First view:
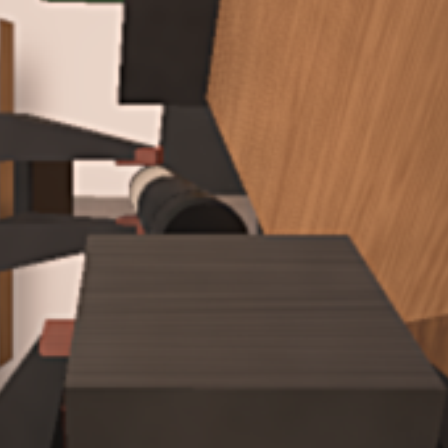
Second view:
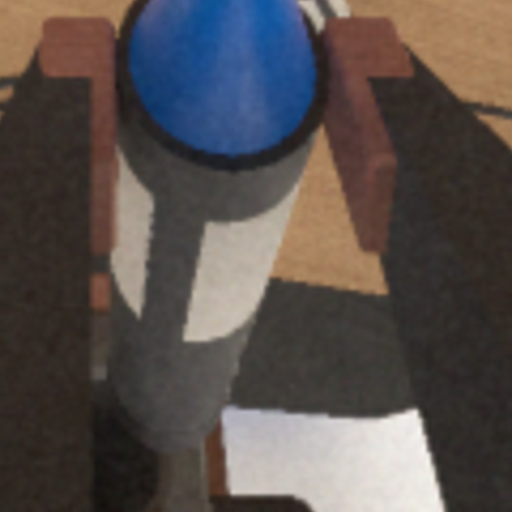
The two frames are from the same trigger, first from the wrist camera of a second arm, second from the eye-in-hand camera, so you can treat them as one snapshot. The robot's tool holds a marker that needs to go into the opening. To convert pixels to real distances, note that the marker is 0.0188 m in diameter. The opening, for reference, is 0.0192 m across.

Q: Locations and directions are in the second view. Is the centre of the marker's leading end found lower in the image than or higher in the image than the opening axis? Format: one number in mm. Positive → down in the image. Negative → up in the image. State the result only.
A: -3.5
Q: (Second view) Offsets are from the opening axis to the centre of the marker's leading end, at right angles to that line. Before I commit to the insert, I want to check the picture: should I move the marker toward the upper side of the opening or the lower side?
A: Move it toward the lower side in the picture.
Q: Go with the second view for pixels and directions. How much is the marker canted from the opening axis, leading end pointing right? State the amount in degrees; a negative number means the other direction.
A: 21
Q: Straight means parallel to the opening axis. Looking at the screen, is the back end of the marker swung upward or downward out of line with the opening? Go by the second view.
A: downward
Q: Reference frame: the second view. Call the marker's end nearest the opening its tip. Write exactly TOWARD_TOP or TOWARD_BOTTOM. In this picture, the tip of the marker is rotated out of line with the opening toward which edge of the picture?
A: TOWARD_TOP
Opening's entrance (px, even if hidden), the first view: (197, 330)
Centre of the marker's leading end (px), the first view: (204, 247)
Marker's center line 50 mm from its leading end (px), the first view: (171, 210)
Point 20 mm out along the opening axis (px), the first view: (186, 255)
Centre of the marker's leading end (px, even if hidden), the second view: (166, 376)
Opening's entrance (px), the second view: (112, 446)
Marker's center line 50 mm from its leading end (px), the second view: (185, 264)
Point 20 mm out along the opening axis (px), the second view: (160, 408)
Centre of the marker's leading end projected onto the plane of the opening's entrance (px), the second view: (113, 420)
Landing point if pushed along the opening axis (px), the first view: (219, 328)
